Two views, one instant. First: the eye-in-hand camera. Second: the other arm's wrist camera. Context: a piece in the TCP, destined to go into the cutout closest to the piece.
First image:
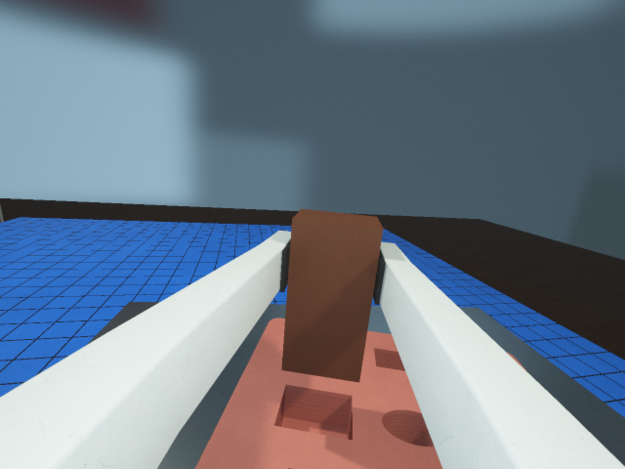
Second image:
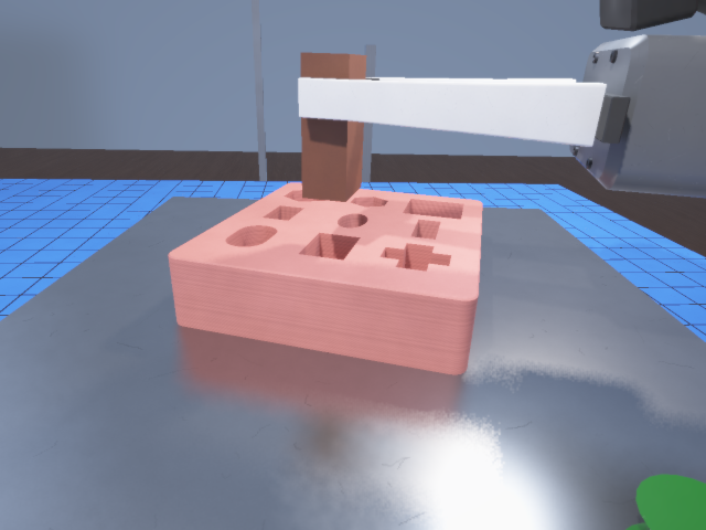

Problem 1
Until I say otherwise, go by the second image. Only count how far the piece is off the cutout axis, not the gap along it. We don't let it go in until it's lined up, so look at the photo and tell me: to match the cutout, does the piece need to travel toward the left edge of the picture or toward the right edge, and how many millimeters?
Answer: Toward the left edge, 0.9 mm
